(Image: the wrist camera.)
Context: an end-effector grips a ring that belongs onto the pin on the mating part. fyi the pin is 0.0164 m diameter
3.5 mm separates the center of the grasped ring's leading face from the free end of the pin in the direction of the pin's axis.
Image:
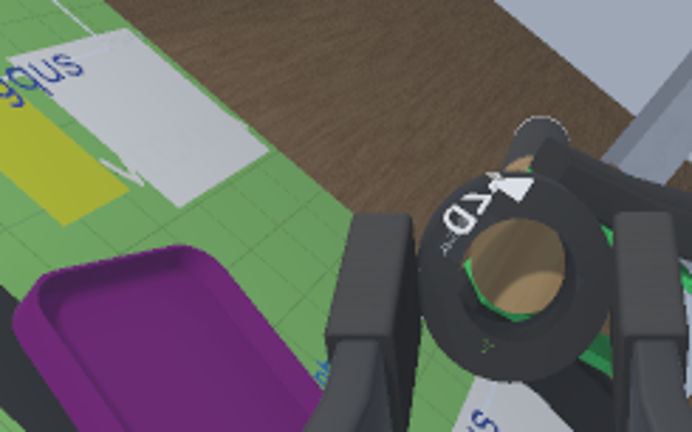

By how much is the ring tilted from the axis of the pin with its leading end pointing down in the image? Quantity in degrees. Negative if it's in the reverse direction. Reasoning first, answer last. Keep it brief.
Leading end at (509, 264)
10 mm back along its center line: (517, 279)
If it were straight, that would be at (506, 280)
The difference has a component of 0.3 px up in the image
At about 7.21 px/mm, that's 0.3 / 7.21 = 0.0 mm
Its tail end leans asin(0.0 / 10) = 0° that way
Answer: 0
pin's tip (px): (522, 259)
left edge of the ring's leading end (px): (416, 267)
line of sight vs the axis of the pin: 12°
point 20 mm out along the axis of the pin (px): (517, 291)
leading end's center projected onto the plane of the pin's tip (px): (511, 259)
